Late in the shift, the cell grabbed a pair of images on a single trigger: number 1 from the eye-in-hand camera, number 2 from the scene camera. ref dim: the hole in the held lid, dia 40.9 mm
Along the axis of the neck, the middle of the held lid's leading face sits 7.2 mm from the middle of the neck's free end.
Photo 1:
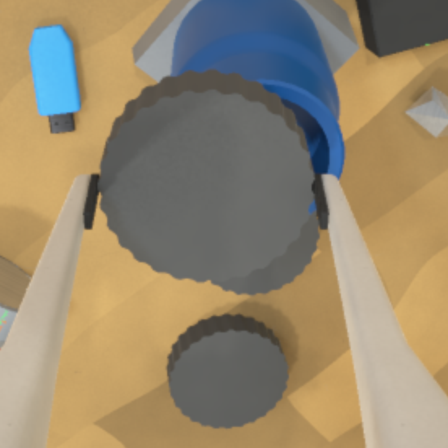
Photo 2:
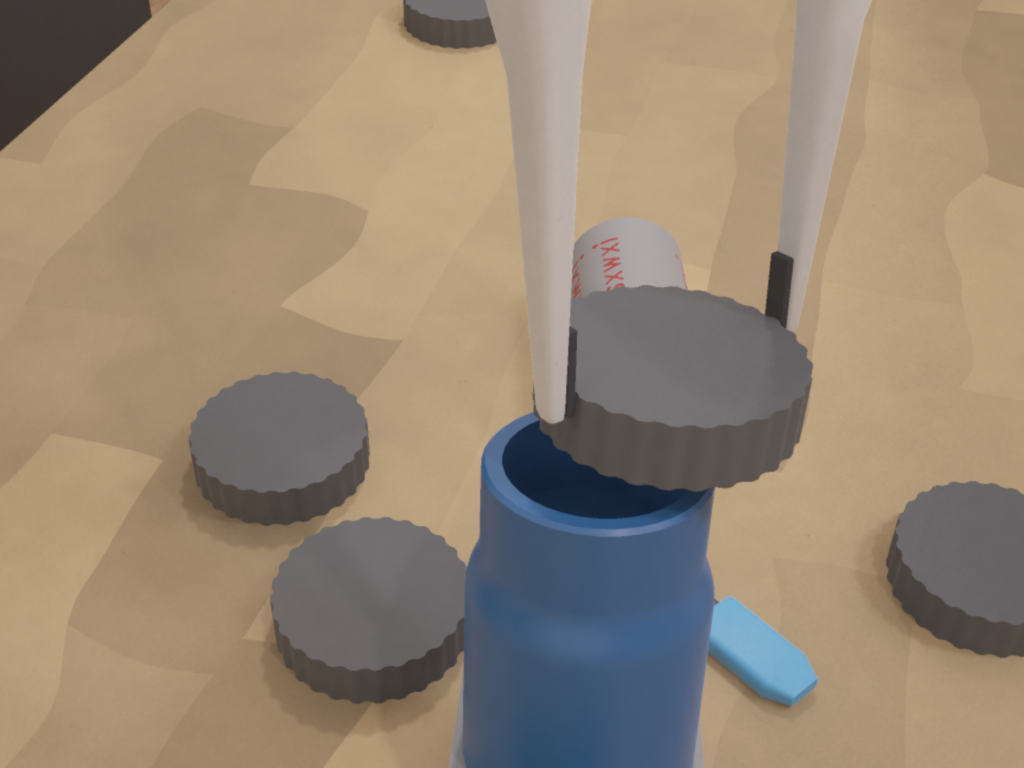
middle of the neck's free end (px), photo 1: [259, 160]
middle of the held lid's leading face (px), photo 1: [206, 166]
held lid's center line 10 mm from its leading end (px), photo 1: [206, 188]
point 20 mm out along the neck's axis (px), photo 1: [265, 207]
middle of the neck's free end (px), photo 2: [598, 462]
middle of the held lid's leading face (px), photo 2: [665, 410]
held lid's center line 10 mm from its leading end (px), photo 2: [673, 359]
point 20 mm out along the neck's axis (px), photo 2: [606, 357]
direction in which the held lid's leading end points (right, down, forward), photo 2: [-0.06, 0.84, 0.53]
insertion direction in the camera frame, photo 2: [-0.03, 0.86, 0.50]
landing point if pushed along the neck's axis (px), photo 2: [662, 446]
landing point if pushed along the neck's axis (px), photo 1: [206, 151]

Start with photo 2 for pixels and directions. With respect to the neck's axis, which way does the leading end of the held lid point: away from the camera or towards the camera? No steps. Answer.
away

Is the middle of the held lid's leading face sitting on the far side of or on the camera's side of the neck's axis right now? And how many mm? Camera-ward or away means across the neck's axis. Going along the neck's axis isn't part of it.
far side, 6.6 mm

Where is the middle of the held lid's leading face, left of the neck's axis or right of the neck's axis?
right

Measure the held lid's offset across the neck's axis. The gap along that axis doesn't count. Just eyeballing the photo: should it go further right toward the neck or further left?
It should go further left.

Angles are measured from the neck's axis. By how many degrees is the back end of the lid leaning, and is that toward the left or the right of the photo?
2°, toward the right.
